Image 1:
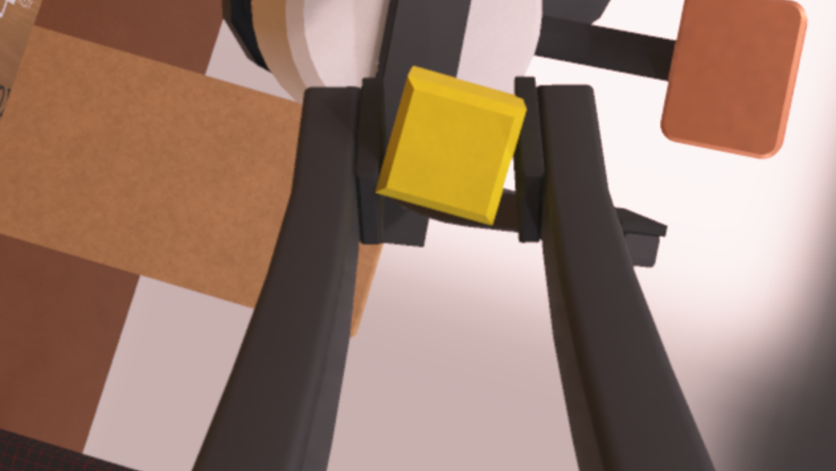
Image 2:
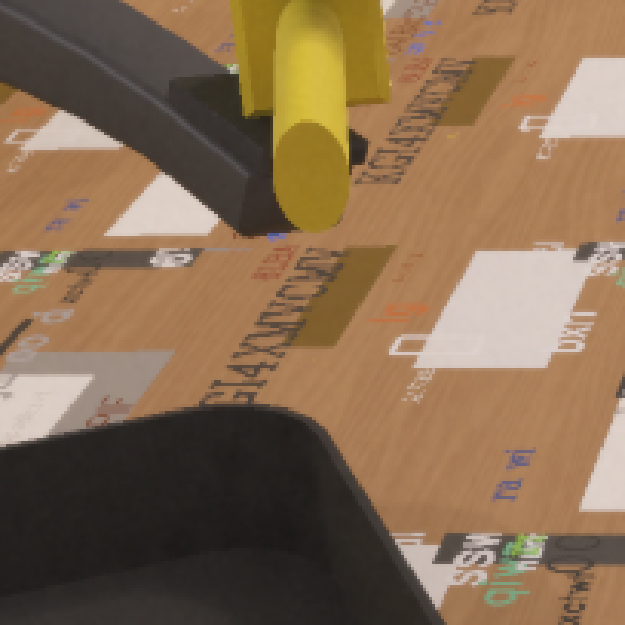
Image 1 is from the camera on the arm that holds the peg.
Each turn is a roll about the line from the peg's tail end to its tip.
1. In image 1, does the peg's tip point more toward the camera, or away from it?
Away
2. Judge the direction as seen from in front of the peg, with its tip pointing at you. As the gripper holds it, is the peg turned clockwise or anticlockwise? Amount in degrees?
16 deg anticlockwise
